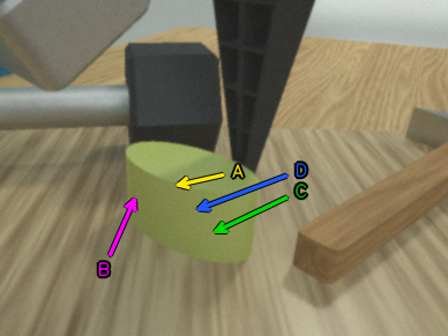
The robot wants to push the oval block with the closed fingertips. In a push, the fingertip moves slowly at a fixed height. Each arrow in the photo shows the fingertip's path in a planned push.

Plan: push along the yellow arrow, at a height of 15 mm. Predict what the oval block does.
It slides, and turns counterclockwise by about 20° (seen from above).
